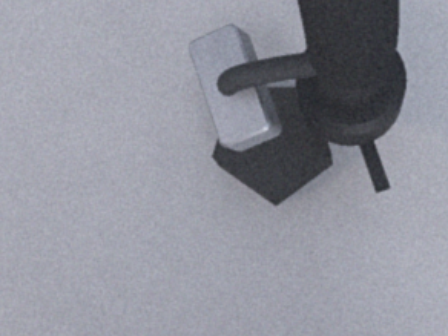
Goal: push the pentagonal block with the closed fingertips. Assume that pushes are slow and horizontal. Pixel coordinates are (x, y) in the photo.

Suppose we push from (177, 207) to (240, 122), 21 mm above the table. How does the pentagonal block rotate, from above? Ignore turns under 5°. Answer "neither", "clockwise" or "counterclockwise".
clockwise
